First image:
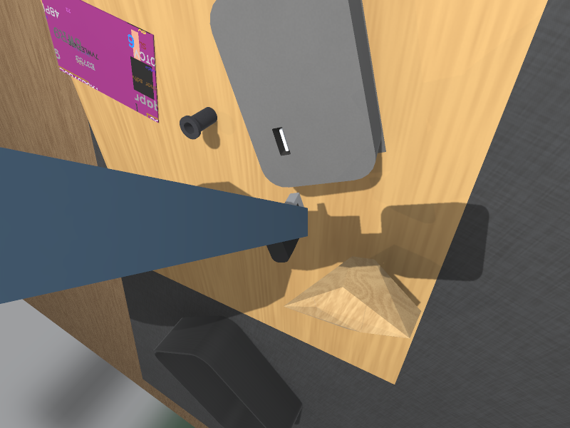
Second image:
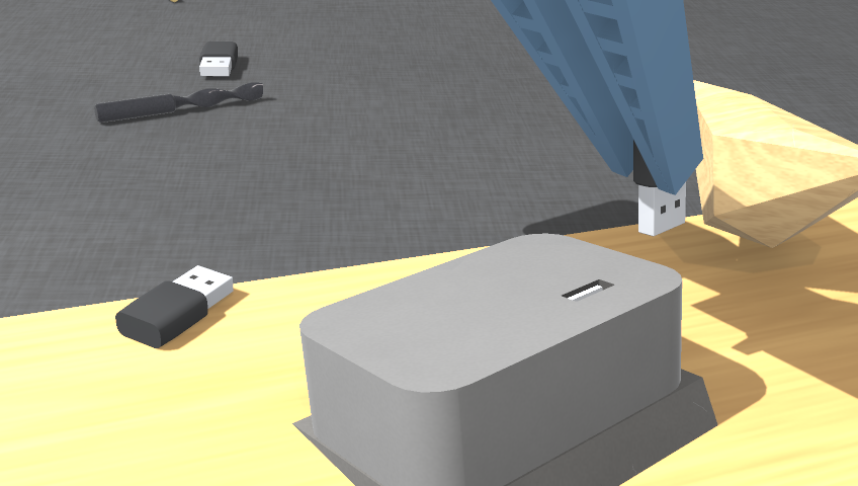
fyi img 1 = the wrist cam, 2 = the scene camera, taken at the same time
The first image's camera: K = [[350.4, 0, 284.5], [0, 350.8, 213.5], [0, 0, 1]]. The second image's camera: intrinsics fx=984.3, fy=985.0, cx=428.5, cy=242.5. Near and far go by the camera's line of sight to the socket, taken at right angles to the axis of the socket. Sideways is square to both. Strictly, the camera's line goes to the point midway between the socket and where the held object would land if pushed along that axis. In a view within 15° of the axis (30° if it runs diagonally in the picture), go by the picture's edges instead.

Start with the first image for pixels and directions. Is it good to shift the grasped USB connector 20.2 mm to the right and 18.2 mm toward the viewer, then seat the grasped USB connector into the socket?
No. That move goes the wrong way. Move the grasped USB connector 20.2 mm to the left and 18.2 mm toward the viewer. Then slide it straight in.
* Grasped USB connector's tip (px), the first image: [298, 204]
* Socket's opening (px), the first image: [281, 141]
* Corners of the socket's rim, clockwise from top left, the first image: [271, 128], [282, 126], [290, 154], [280, 155]
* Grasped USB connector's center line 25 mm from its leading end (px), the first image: [280, 239]
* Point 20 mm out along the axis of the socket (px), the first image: [264, 163]
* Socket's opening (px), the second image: [588, 290]
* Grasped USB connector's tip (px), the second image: [662, 227]
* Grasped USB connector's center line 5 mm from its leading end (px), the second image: [662, 207]
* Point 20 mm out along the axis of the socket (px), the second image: [586, 203]
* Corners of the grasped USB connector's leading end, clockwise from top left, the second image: [637, 232], [670, 219], [685, 223], [653, 237]
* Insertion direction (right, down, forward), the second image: [0.07, 0.94, 0.34]
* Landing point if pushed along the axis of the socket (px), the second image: [661, 253]
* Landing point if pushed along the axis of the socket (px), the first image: [302, 196]
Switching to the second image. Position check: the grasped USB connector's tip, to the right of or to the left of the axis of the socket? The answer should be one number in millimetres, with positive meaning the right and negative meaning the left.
16.4
